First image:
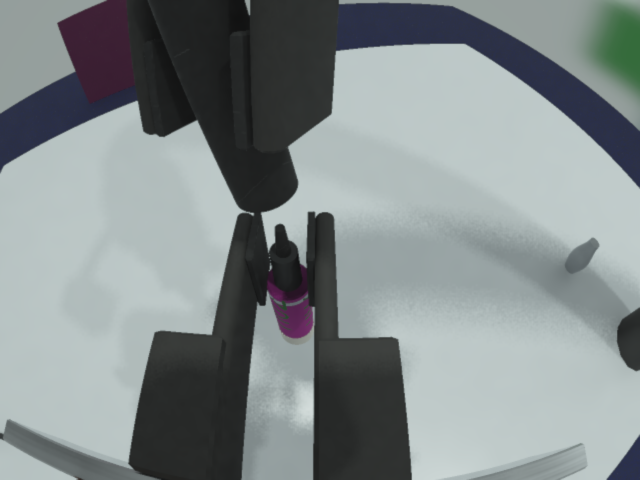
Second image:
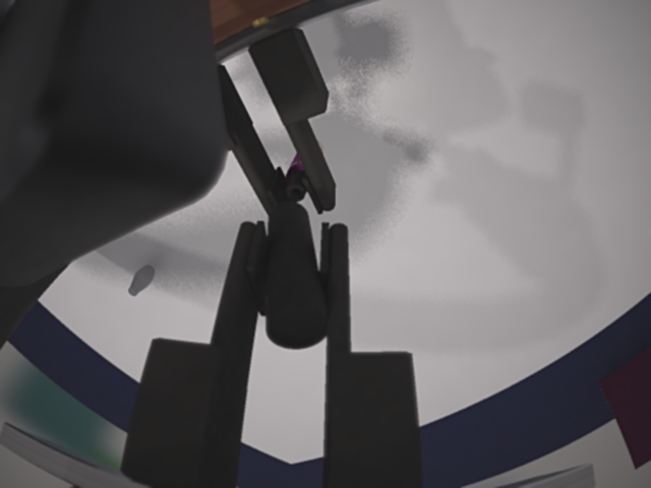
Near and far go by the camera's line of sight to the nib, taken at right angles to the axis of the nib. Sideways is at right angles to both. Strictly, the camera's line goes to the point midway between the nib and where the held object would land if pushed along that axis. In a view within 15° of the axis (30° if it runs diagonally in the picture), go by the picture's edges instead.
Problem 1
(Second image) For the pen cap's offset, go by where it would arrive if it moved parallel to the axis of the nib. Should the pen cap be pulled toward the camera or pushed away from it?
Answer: pushed
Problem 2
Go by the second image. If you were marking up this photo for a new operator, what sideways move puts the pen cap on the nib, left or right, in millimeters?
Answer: Left, 0.7 mm
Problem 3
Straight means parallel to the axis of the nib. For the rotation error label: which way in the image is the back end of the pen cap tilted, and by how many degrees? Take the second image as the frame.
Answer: Right, 11°
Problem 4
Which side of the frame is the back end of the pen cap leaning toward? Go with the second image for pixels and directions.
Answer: Right
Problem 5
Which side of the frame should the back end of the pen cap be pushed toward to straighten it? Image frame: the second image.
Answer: Left
